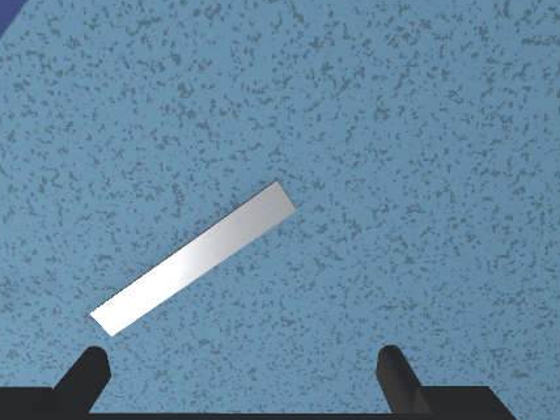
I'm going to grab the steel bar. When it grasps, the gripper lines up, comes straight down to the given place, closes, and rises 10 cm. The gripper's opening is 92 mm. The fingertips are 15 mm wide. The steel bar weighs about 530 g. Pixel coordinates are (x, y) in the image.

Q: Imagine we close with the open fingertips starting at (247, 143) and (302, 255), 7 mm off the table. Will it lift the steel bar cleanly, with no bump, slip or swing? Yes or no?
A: No
